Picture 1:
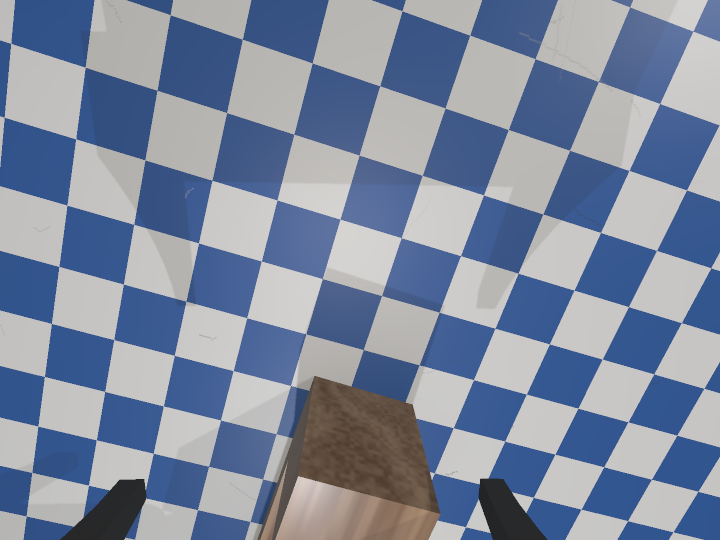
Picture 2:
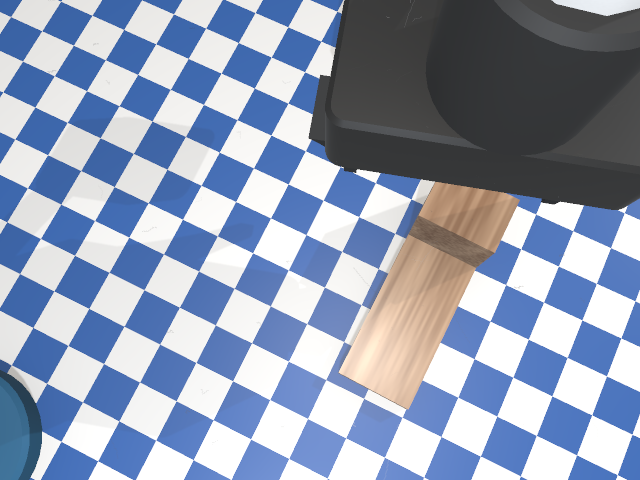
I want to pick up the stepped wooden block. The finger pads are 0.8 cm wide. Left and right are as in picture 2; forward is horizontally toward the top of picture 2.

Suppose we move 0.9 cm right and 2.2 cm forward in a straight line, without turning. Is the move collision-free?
Yes
